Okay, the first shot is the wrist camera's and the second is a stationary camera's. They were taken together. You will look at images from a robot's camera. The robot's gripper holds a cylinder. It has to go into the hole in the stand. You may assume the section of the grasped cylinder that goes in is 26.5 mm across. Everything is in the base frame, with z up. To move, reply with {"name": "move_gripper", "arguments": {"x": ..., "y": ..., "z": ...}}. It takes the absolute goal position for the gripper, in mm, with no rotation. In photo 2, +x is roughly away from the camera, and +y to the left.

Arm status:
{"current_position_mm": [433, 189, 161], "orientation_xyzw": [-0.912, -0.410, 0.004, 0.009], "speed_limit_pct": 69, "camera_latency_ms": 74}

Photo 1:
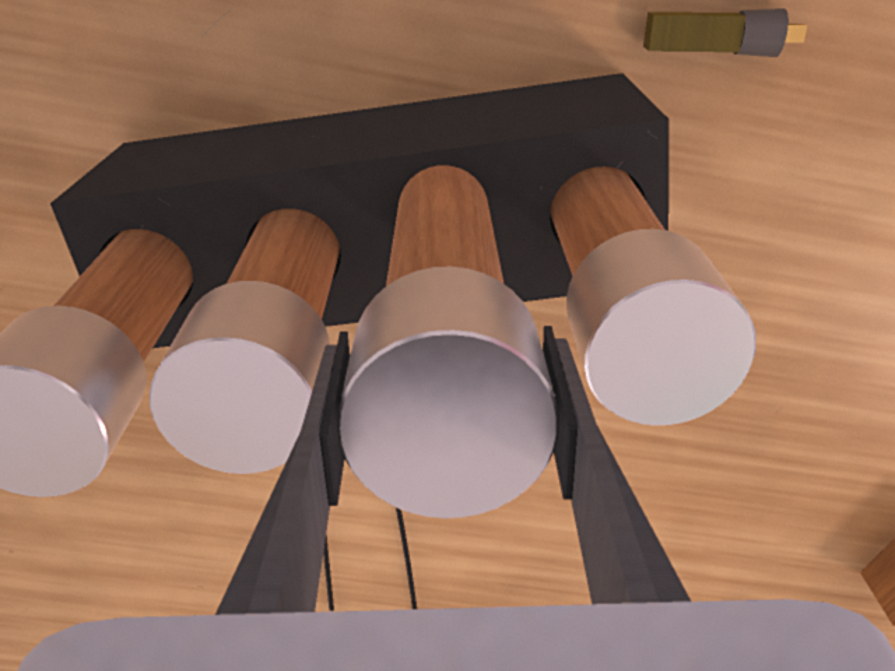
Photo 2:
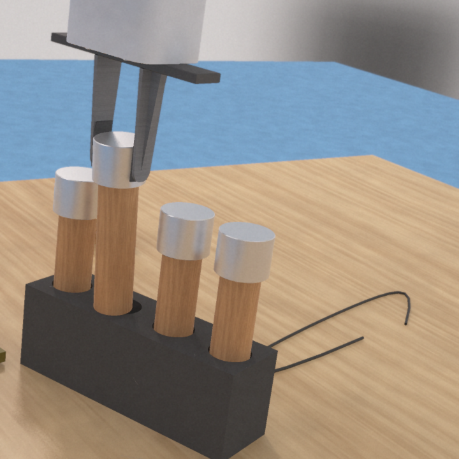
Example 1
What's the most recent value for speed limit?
69%
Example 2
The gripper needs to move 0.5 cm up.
{"name": "move_gripper", "arguments": {"x": 433, "y": 189, "z": 166}}
